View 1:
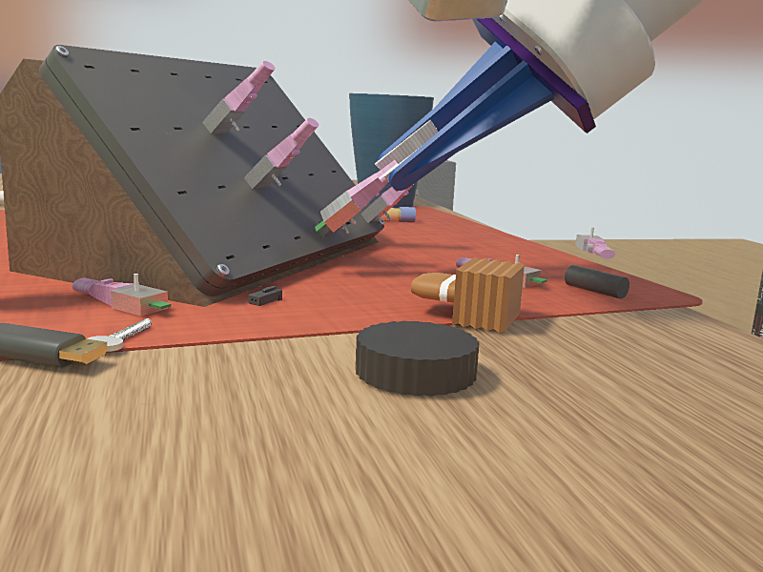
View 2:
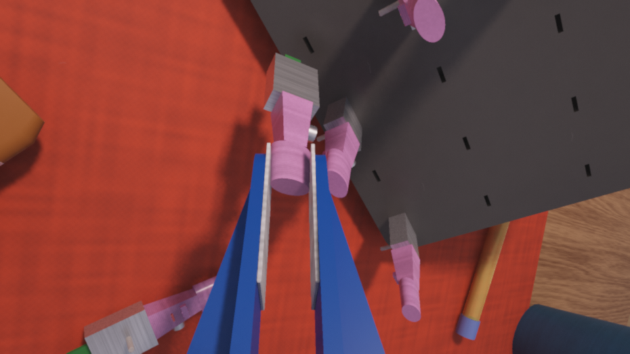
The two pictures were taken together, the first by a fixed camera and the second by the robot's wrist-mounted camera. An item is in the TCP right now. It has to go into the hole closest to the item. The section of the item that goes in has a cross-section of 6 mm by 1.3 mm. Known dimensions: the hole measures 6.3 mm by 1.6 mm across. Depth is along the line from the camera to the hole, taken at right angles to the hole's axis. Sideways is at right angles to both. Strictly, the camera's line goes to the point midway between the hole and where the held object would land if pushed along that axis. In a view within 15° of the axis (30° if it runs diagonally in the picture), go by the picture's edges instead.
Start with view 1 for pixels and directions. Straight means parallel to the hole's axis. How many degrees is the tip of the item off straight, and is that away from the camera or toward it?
19°, toward the camera
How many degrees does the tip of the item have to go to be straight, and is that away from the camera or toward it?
19°, away from the camera
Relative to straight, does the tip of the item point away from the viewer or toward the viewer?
toward
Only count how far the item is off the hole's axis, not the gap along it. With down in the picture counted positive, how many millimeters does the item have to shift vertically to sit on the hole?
-3.9 mm
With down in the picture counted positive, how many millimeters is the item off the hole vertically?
3.9 mm
